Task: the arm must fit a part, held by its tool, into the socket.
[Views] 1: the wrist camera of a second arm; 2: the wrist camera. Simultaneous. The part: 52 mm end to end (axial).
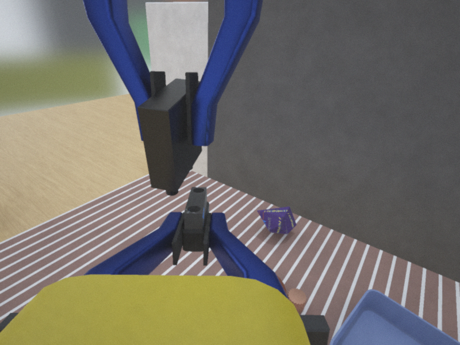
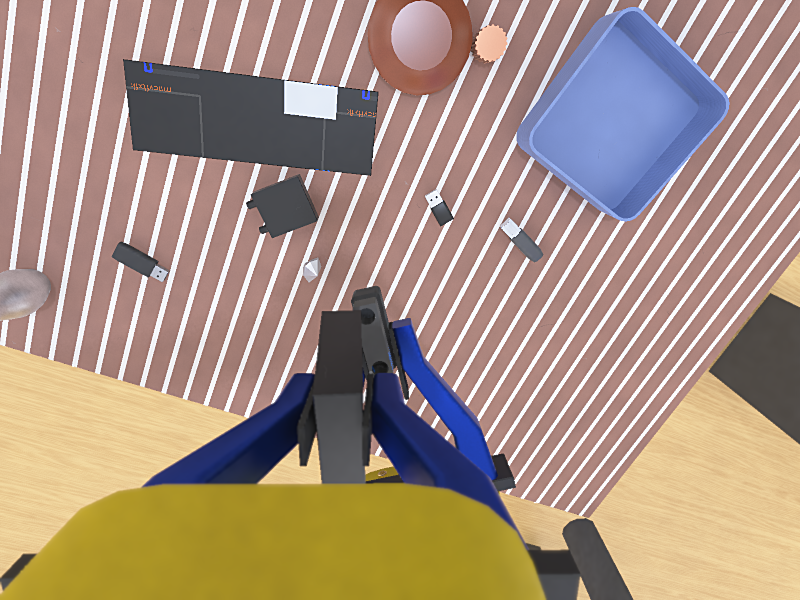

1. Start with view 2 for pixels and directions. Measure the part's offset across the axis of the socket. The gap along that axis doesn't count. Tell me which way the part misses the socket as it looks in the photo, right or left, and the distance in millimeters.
Left, 12 millimeters
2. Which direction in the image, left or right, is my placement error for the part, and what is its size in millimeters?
Left, 12 mm
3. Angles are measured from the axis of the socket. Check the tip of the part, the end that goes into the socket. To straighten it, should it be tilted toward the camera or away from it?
Away from it
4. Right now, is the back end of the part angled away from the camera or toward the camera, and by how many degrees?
Away from the camera, 14 degrees
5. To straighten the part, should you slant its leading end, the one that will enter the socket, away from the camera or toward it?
away
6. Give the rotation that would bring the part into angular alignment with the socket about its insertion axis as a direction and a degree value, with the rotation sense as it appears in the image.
anticlockwise 13 deg
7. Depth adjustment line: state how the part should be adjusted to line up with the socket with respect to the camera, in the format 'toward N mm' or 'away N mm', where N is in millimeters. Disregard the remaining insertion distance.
away 2 mm
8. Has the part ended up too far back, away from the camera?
No
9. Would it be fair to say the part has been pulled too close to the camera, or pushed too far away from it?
pulled
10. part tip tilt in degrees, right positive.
-7
